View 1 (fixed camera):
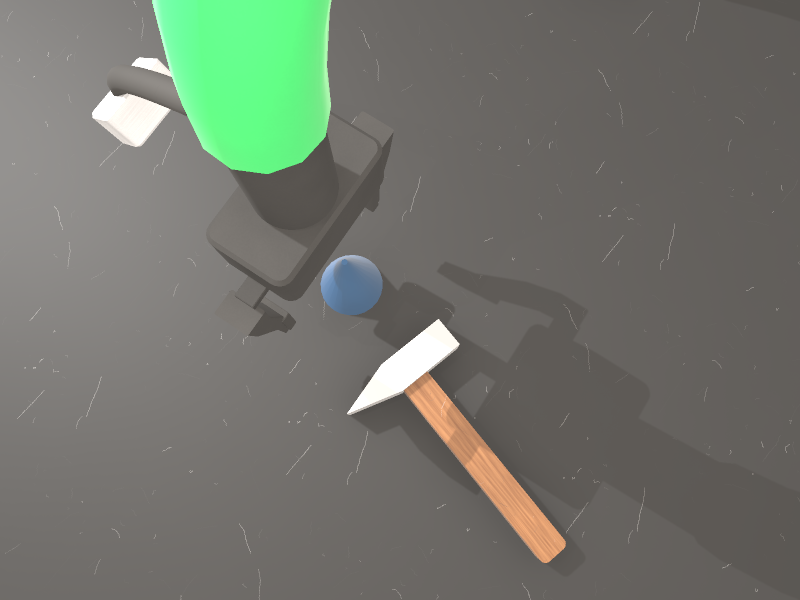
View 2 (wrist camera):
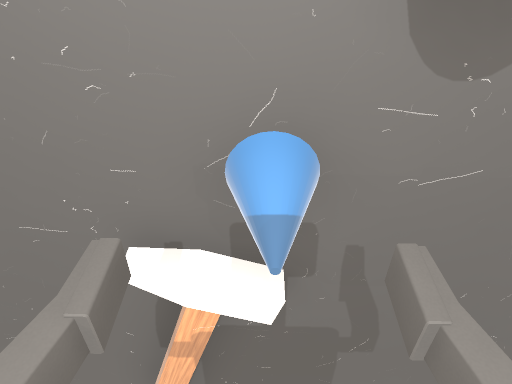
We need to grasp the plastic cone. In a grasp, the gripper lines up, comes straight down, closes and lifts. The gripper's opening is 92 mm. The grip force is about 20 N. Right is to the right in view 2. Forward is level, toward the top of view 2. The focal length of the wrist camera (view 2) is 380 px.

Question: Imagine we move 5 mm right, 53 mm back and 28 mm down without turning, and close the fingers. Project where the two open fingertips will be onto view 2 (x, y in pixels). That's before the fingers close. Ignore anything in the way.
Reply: (175, 290) and (363, 293)

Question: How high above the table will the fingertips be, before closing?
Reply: 43 mm

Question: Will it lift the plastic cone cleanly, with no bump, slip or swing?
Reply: No

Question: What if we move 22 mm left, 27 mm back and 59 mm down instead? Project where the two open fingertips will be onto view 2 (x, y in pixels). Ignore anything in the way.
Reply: (127, 208) and (304, 211)

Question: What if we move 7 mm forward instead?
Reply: (122, 243) and (394, 248)

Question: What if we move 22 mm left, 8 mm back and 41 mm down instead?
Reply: (108, 200) and (313, 204)

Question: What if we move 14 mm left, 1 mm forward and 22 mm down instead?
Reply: (105, 214) and (338, 218)
